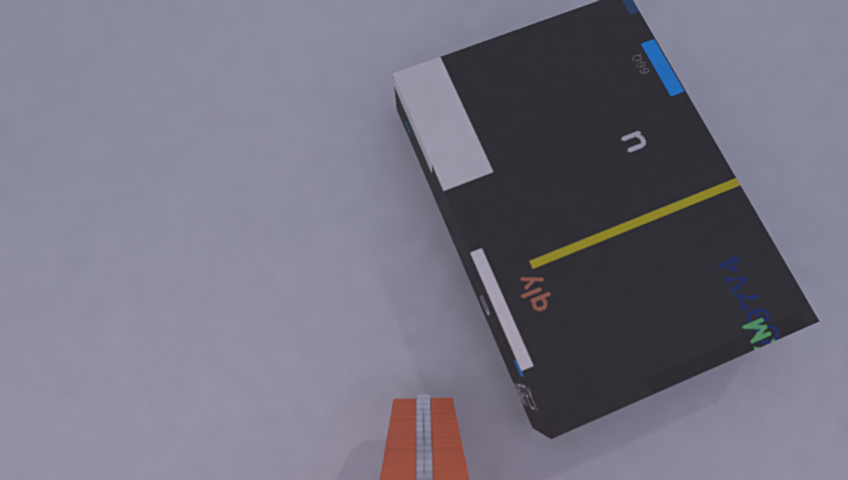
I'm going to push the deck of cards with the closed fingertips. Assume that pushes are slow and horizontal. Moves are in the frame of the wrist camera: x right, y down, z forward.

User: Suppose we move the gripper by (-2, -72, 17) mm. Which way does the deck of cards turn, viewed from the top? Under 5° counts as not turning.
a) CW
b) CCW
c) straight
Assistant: a
